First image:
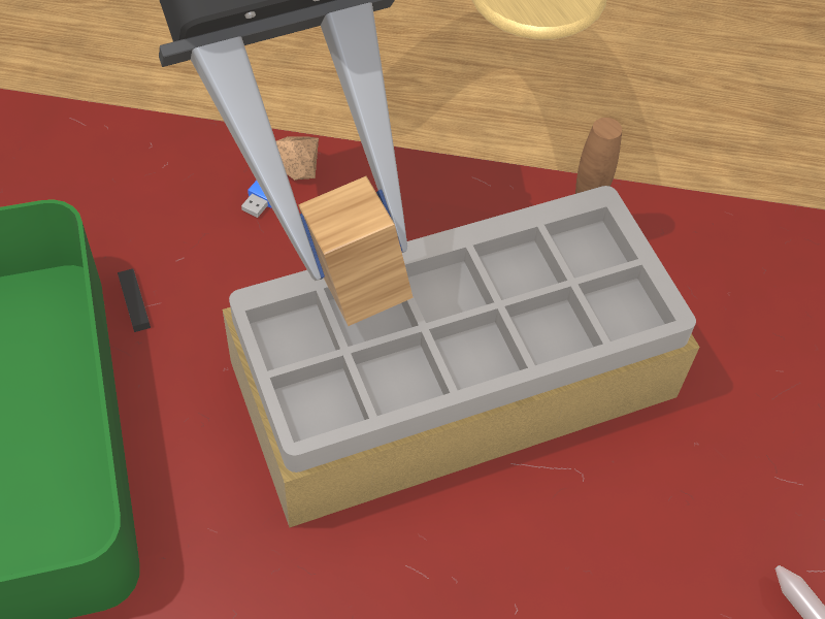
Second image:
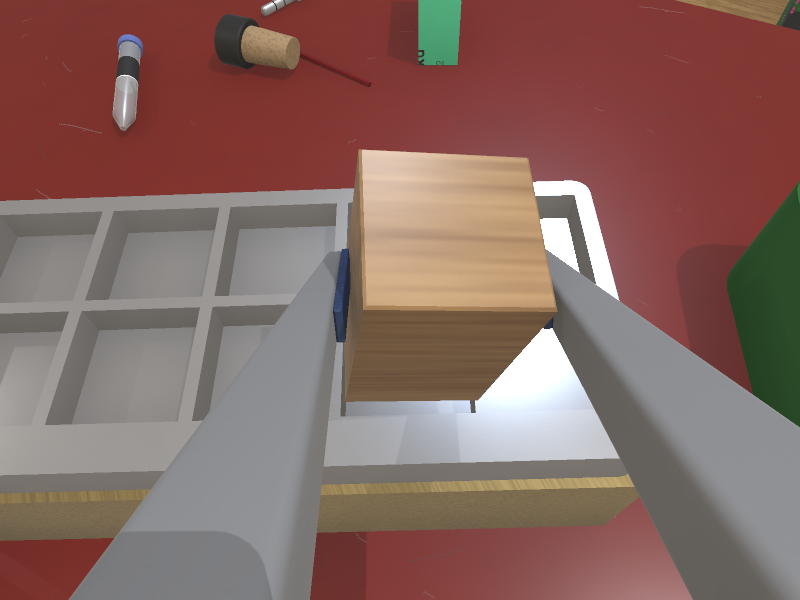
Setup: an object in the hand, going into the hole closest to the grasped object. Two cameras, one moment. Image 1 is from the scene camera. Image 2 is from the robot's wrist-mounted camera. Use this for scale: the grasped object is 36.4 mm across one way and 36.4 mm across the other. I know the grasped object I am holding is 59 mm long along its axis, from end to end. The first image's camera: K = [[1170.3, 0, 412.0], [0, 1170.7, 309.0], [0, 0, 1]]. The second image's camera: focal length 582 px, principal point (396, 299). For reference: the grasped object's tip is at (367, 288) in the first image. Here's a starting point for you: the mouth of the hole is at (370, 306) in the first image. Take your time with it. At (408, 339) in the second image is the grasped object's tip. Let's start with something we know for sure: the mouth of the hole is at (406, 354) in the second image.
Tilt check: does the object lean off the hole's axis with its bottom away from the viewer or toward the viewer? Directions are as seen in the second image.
away

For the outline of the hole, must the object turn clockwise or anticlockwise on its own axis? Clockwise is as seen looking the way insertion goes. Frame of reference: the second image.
clockwise

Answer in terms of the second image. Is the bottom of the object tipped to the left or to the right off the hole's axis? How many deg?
9.4 deg left

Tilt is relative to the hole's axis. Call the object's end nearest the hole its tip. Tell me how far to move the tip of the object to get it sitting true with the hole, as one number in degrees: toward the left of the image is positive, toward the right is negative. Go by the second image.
-9.4°

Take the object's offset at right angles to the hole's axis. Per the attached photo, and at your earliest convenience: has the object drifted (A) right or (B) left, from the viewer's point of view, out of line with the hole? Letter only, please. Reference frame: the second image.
A

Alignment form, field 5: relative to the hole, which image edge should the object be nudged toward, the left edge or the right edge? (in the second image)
Left edge

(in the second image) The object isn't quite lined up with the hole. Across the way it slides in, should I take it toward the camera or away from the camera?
away

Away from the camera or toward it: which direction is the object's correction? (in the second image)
Away from the camera.

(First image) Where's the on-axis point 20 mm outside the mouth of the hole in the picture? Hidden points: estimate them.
(371, 284)

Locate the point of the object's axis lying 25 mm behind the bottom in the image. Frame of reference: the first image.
(358, 257)

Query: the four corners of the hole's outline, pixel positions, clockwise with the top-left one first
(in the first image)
(323, 288), (392, 268), (418, 325), (348, 346)

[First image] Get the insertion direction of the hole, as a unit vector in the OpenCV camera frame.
[-0.04, 0.56, 0.83]

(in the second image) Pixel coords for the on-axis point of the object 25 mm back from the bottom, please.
(423, 300)

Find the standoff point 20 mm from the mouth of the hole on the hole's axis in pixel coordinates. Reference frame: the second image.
(404, 321)

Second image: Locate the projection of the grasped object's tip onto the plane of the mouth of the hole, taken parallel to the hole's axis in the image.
(409, 361)

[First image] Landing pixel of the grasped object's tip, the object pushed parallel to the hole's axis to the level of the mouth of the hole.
(367, 303)
